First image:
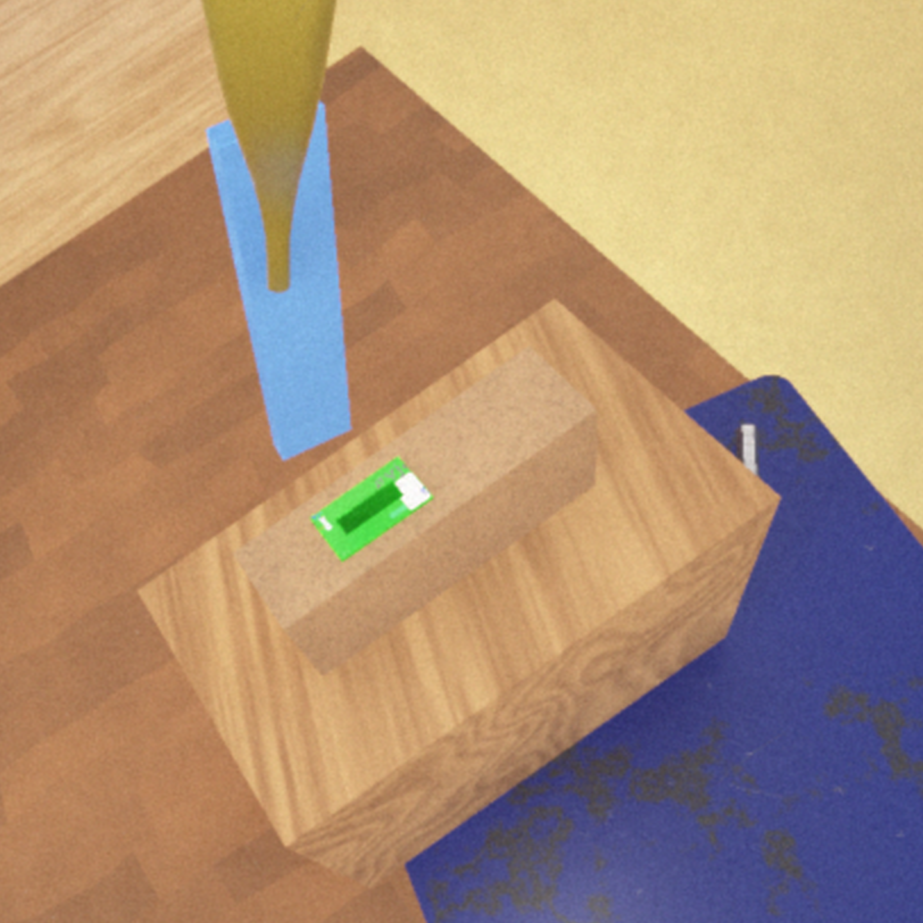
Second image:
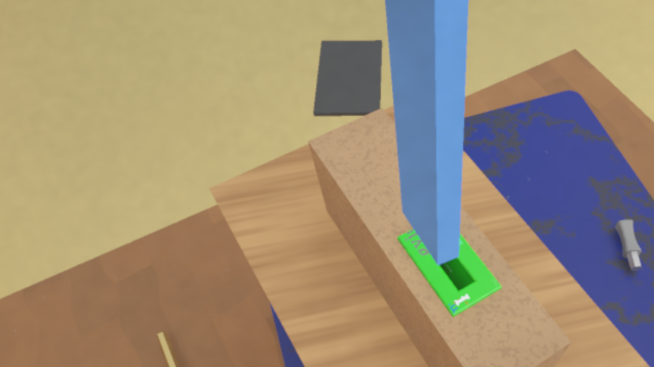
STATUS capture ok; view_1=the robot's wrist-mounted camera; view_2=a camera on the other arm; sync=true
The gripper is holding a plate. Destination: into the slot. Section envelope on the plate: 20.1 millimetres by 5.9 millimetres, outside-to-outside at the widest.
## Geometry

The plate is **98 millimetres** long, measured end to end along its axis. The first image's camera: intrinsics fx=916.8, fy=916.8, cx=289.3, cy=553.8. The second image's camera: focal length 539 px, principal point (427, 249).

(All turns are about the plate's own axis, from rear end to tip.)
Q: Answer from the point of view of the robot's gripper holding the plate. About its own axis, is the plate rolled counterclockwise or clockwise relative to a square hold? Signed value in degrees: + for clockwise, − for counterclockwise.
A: -26
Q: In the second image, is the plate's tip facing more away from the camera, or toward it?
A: away
